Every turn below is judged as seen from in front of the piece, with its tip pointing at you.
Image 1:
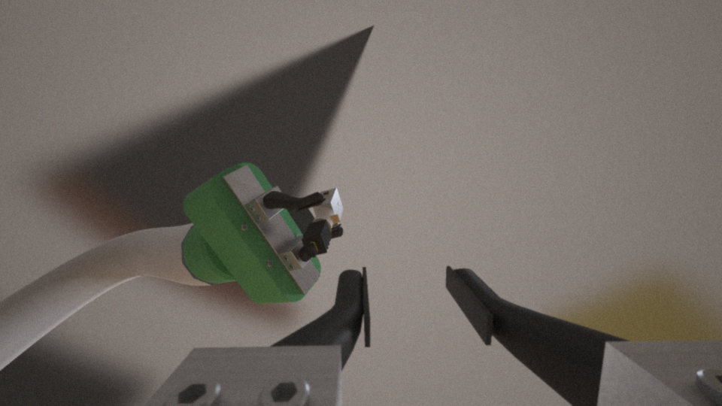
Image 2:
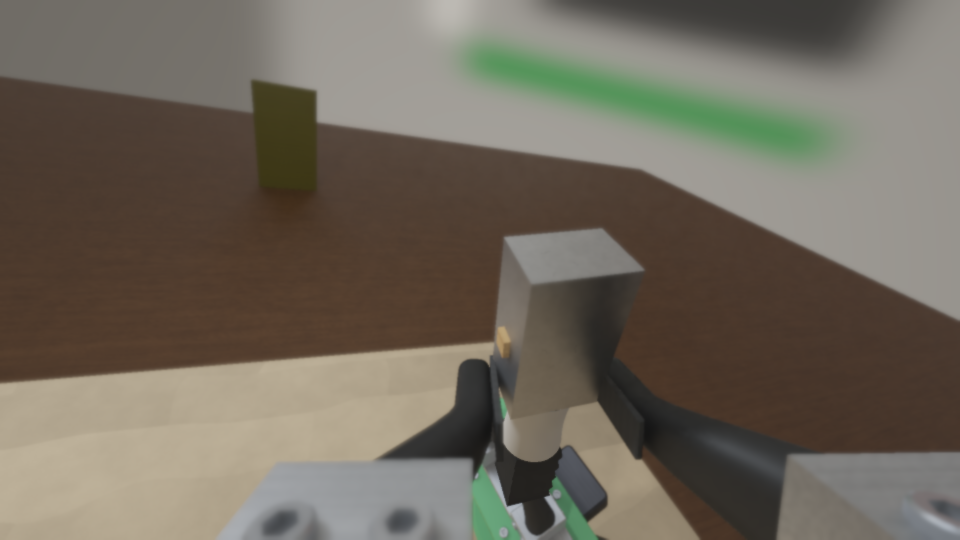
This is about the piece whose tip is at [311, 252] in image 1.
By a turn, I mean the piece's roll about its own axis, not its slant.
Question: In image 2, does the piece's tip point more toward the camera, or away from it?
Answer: away
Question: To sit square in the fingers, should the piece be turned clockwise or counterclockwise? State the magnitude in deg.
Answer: counterclockwise, 13°
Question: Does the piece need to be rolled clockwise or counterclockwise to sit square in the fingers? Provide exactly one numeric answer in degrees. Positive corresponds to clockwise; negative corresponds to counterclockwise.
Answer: -13
